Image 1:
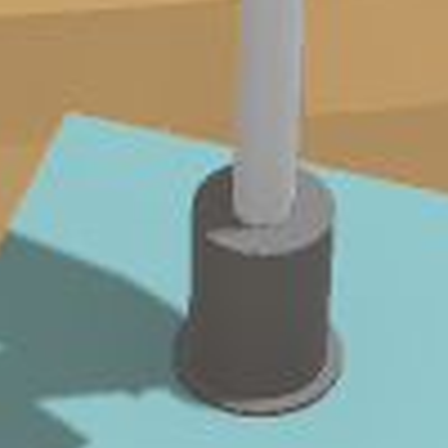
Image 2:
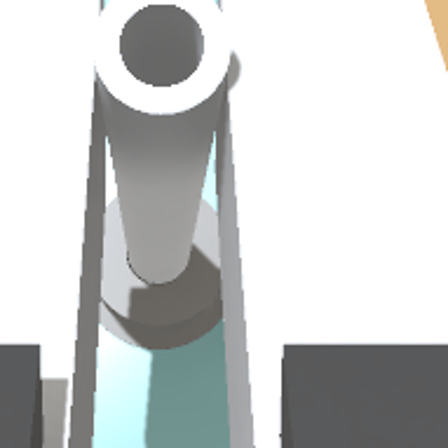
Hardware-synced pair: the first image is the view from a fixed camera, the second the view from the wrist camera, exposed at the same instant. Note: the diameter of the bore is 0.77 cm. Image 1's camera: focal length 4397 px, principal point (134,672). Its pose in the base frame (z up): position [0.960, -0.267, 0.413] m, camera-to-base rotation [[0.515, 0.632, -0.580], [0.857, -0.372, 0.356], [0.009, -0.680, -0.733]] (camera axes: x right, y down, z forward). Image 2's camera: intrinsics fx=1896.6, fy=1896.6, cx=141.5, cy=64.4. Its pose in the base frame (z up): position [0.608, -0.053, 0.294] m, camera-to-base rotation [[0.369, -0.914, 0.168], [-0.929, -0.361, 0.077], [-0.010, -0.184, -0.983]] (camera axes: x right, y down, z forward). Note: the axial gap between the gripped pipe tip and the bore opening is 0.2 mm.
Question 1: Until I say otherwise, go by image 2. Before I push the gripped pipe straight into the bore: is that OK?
Yes. It's lined up and straight, so push it straight in.
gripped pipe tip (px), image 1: (263,206)
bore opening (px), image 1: (263,206)
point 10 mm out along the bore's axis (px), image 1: (265,142)
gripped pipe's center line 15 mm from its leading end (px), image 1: (266,109)
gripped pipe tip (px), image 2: (158,252)
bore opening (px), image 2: (158,253)
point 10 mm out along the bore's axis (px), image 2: (157,245)
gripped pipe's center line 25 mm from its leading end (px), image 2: (159,232)
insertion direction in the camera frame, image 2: [0.01, 0.18, 0.98]
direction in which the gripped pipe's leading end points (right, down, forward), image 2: [0.01, 0.18, 0.98]
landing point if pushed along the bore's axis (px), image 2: (158,252)
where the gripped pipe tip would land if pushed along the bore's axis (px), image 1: (263,207)
